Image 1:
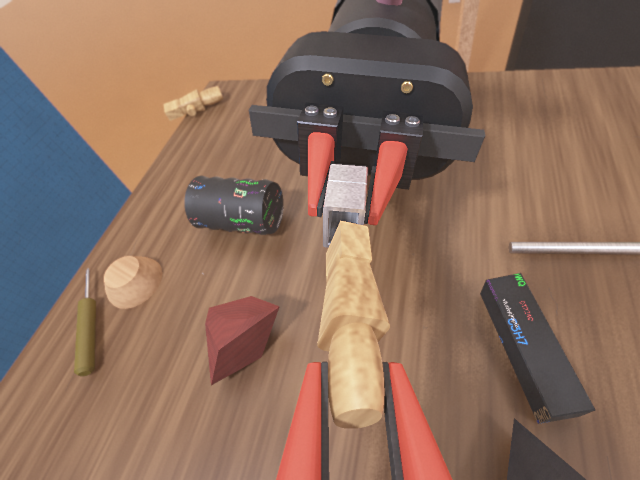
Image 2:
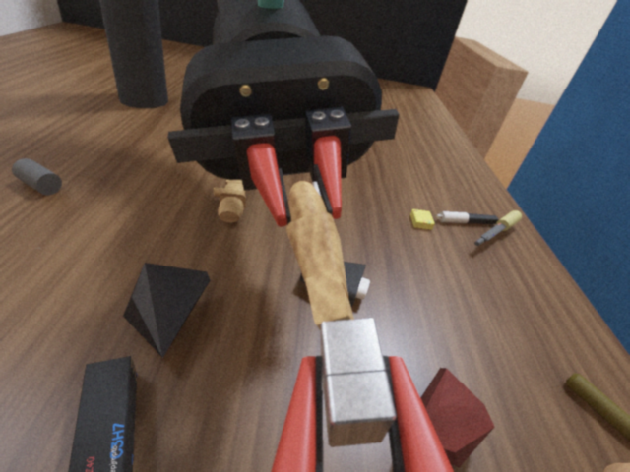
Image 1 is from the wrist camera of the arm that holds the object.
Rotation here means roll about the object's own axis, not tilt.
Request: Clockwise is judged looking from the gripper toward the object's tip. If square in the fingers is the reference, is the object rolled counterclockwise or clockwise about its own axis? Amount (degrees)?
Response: clockwise, 15°
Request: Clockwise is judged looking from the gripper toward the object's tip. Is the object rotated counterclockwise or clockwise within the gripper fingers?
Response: clockwise
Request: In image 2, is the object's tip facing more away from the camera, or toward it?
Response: toward
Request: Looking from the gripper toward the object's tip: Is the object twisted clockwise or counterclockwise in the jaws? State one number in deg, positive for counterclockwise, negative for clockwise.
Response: -15
